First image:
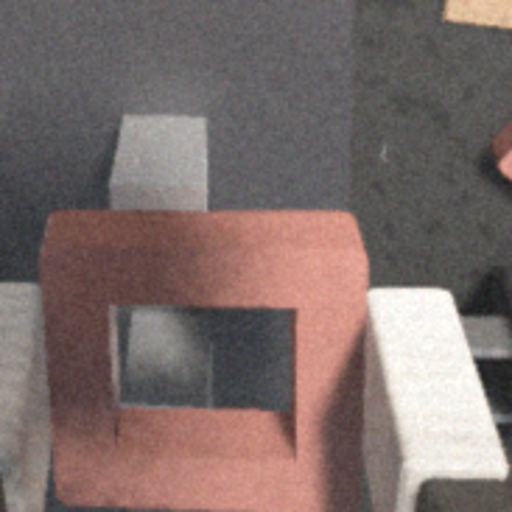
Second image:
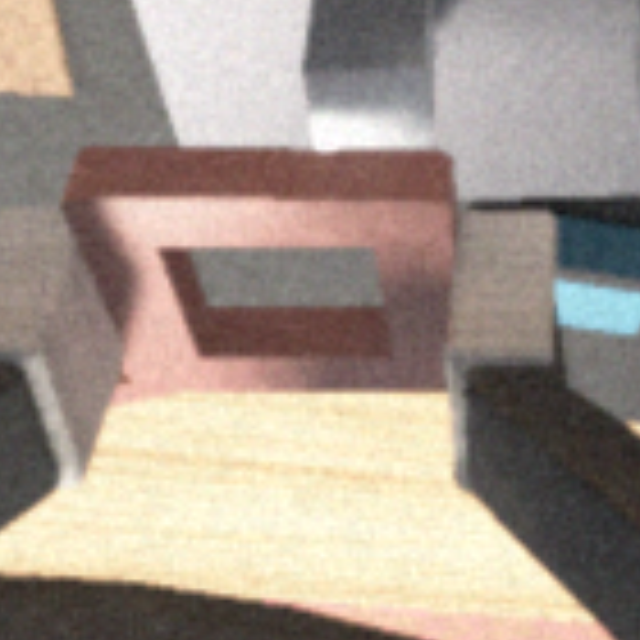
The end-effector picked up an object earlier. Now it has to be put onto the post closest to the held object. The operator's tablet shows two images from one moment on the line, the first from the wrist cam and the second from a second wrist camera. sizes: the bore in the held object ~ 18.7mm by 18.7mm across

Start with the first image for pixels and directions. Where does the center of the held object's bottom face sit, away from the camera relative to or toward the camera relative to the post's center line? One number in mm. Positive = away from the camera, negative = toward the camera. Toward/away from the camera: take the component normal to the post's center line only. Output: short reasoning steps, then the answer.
The first image: leading end at x=202, y=338, post at x=157, y=227
The second image: leading end at x=290, y=252, post at x=368, y=109
Let g be the gap along the axis, d the offset away from the first image's camera, and s the offset to the right in the first image
s ≈ 6.2 mm
In the first image it looks 10.2 mm out along the axis: 0.62 g + 0.78 d - 0.03 s = 10.2
In the second image it looks 13.8 mm out along the axis: 0.77 g - 0.64 d + 0.04 s = 13.8
Solving: g = 17.3 mm, d = -0.4 mm
Final answer: -0.4
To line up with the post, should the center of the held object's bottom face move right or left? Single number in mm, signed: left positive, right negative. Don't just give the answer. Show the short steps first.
Leading end at x=202, y=338, post at x=157, y=227
Gap along the axis ≈ 17.3 mm
Pushed straight on, it lands at x=205, y=229
Its miss has a component of 48.2 px right
Scale that way ≈ 7.75 px/mm
Offset = 48.2 / 7.75 = 6.2 mm
Final answer: 6.2
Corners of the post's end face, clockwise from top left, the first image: x=109, y=184, x=203, y=187, x=205, y=269, x=113, y=265
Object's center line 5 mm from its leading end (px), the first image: x=203, y=378
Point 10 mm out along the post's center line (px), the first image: x=151, y=285
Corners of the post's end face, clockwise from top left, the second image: x=301, y=71, x=424, y=68, x=432, y=145, x=317, y=147
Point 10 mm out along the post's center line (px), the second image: x=362, y=188
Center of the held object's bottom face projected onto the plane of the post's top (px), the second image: x=307, y=110
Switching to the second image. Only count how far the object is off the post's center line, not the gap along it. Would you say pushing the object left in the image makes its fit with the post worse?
Yes
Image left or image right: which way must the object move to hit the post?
Image right
